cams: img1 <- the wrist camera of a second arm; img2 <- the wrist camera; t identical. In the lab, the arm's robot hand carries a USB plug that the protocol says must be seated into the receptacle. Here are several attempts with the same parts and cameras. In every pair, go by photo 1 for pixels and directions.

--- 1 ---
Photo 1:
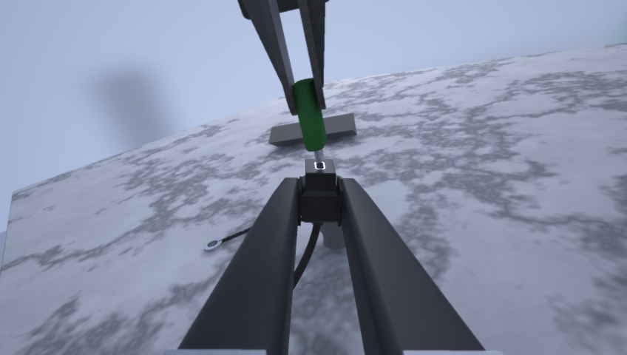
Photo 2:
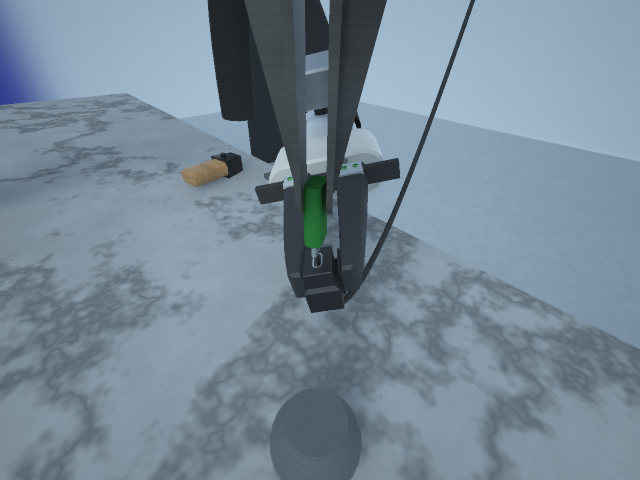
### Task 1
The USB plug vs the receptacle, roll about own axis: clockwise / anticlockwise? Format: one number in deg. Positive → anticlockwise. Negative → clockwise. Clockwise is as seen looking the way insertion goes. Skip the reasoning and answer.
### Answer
-13

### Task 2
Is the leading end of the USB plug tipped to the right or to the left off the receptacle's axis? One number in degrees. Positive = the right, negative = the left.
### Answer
13

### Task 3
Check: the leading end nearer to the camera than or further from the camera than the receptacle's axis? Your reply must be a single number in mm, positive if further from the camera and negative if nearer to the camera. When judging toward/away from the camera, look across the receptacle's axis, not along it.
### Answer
-1

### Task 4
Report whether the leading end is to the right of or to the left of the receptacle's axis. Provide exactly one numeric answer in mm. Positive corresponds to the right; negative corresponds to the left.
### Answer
0

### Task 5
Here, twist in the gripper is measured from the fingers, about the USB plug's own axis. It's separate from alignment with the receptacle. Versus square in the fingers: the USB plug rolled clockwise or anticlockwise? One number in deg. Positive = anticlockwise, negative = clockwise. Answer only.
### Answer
-11
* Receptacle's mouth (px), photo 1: (319, 165)
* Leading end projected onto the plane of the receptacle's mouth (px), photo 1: (320, 166)
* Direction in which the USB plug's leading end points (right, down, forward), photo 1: [0.21, 0.88, 0.43]

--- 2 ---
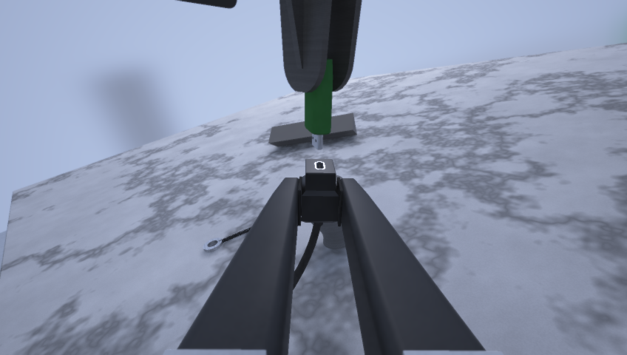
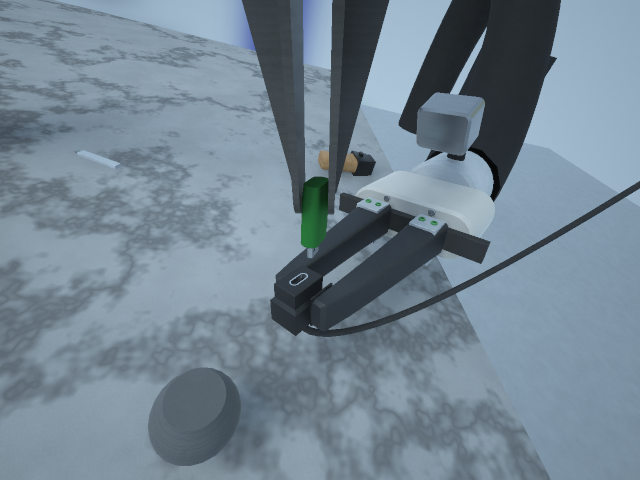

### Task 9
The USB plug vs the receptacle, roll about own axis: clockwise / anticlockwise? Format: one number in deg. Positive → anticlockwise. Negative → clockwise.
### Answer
17

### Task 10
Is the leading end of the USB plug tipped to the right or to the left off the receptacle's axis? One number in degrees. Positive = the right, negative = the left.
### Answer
0

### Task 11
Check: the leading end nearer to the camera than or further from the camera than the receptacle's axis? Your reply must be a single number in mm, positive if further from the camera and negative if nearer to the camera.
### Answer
-8

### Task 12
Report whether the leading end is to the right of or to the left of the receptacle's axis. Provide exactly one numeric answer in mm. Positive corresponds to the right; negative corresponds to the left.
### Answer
-1

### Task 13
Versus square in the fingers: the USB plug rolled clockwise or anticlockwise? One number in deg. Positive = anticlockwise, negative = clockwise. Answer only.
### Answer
-20
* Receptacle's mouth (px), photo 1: (319, 165)
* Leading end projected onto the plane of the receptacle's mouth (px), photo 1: (316, 171)
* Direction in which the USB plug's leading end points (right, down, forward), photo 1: [-0.01, 0.91, 0.41]

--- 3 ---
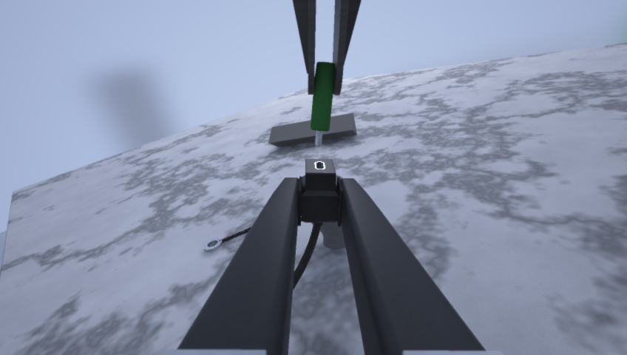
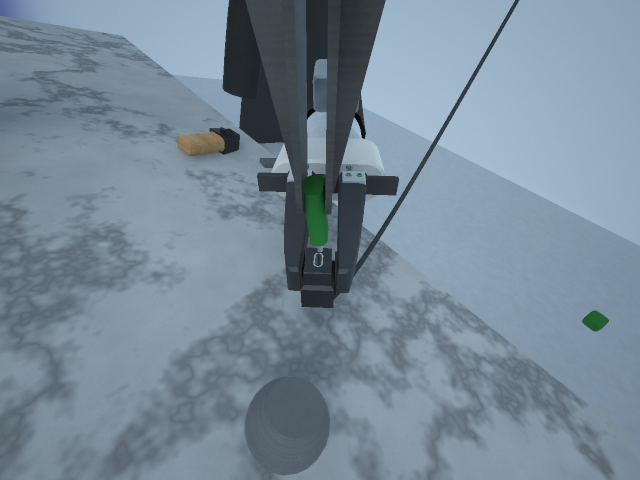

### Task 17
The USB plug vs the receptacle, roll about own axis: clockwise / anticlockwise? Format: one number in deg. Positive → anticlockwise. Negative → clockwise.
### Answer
0

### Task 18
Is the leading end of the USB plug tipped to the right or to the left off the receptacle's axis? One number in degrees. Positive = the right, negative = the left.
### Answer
-4

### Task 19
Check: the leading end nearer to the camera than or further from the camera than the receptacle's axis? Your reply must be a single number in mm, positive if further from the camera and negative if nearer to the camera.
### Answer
1

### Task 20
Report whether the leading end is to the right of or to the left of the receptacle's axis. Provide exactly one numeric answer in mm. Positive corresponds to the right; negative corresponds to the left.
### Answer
-1

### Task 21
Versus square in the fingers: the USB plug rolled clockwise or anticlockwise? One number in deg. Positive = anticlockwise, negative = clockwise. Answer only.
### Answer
0
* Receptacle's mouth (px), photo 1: (319, 165)
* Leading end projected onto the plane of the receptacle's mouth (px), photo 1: (317, 164)
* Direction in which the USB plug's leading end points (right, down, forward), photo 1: [-0.09, 0.96, 0.26]

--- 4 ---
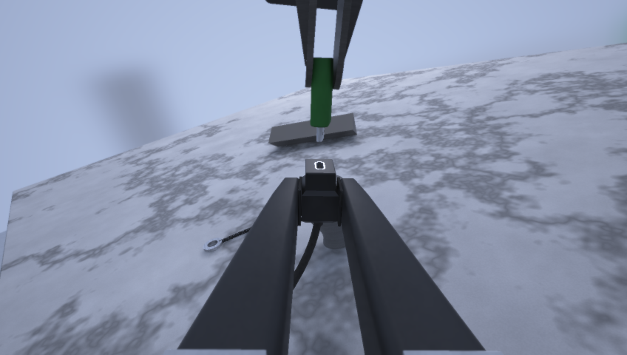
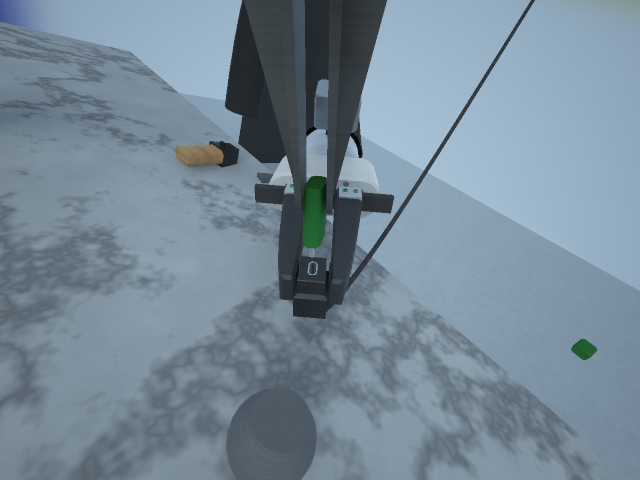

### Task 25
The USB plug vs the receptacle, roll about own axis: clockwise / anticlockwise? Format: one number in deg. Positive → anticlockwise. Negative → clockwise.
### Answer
-11

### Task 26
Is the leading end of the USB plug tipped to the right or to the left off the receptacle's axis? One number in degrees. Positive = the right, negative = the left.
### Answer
-1

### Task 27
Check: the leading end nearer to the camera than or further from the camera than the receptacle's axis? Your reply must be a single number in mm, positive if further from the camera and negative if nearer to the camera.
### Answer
3

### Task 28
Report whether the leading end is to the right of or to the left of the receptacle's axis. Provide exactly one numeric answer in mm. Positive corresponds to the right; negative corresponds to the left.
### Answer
0

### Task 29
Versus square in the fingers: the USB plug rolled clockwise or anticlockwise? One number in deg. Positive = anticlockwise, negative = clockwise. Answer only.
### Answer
-11
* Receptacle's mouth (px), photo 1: (319, 165)
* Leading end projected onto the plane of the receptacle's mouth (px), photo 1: (319, 163)
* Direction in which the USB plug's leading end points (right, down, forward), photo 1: [-0.03, 0.92, 0.38]

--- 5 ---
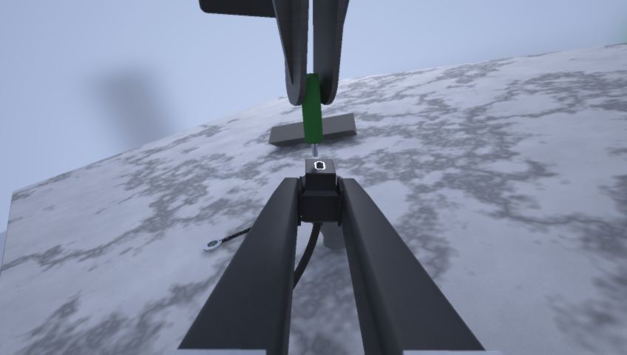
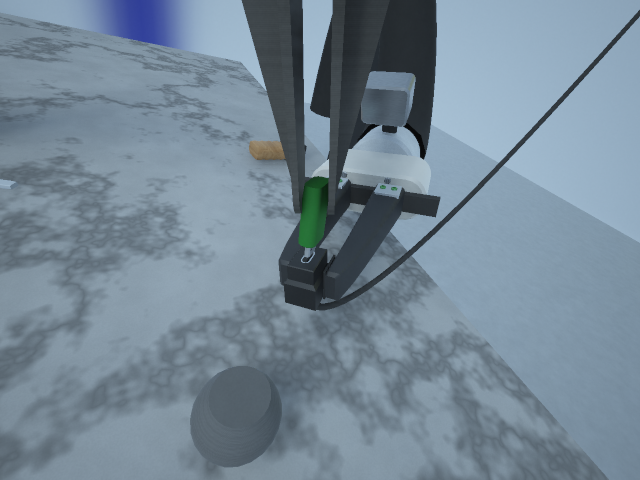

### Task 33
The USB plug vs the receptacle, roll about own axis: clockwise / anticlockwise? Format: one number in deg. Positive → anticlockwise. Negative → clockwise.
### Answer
-2

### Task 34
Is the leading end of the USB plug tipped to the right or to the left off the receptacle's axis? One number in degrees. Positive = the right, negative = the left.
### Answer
5

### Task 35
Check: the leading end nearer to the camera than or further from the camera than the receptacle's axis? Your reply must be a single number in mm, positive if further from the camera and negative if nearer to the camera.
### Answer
3

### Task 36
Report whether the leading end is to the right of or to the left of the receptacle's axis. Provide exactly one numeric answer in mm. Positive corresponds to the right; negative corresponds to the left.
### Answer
-2

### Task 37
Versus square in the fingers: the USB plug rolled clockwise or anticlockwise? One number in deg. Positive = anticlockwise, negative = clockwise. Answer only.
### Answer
-19
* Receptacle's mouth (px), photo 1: (319, 165)
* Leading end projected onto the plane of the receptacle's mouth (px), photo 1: (315, 163)
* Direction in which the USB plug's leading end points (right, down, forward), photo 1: [0.07, 0.90, 0.43]

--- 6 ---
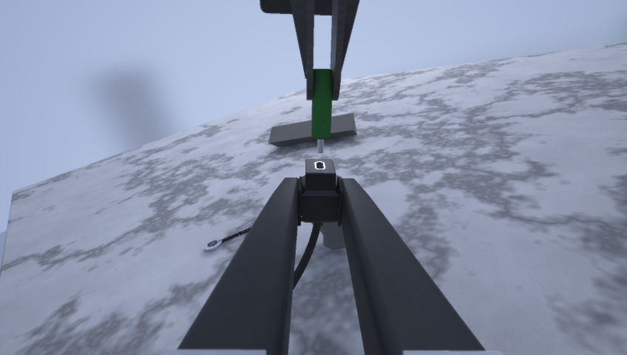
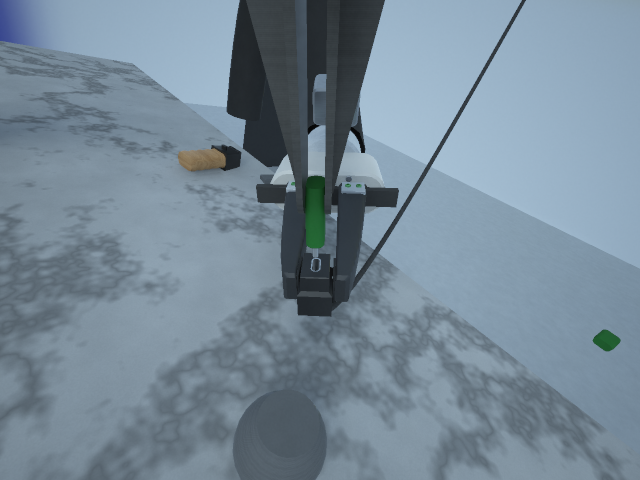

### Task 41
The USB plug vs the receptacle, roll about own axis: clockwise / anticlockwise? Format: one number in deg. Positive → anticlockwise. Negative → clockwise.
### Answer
0

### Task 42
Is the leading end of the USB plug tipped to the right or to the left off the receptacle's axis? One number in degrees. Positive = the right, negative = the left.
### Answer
0

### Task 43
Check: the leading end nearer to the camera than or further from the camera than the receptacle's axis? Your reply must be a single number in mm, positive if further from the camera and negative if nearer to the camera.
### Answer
0

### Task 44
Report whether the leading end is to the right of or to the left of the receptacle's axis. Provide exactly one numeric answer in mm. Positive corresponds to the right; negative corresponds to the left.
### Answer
0

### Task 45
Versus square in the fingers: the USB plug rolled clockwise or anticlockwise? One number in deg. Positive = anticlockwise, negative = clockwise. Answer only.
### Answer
0
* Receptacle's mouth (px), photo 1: (319, 165)
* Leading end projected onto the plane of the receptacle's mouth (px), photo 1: (319, 165)
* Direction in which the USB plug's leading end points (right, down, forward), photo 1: [-0.02, 0.93, 0.38]
